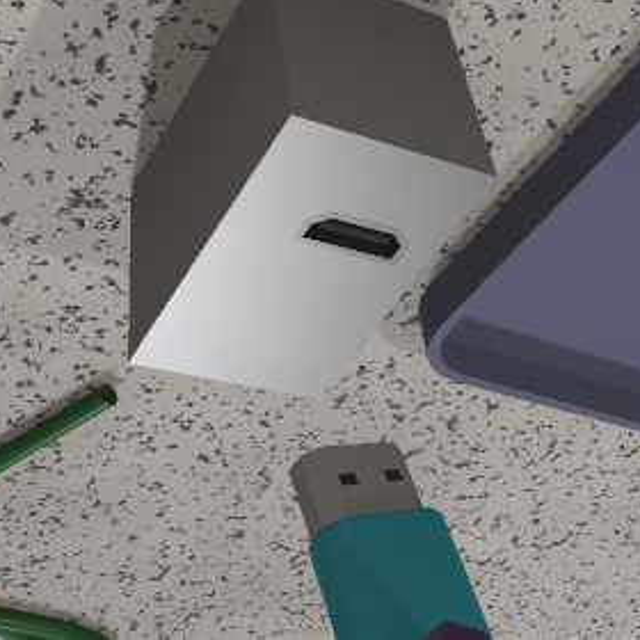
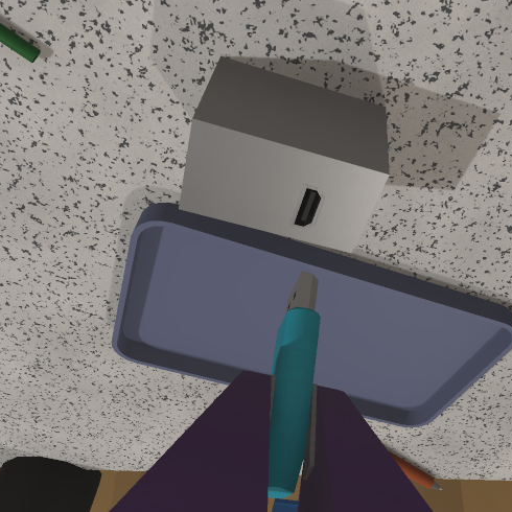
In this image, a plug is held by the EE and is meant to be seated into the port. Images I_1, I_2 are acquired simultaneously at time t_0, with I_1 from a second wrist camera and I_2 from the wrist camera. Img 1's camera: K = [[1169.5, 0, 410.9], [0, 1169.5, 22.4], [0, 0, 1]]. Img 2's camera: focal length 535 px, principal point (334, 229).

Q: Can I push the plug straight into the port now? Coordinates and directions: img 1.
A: Not yet. Swing the plug's tail end 11 deg to the left and 6 deg toward the viewer, pivoting on its leading end. Move the plug 5 mm to the right and 4 mm away from the viewer. Then slide it straight in.
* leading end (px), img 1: (349, 454)
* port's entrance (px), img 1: (355, 237)
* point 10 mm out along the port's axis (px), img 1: (365, 294)
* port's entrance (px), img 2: (308, 208)
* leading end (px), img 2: (303, 286)
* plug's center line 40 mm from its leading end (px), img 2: (277, 474)
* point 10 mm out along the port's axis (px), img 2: (305, 232)
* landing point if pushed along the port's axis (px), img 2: (314, 192)
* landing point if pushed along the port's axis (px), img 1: (316, 226)
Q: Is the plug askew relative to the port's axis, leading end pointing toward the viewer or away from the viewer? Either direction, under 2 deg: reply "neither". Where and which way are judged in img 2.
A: toward
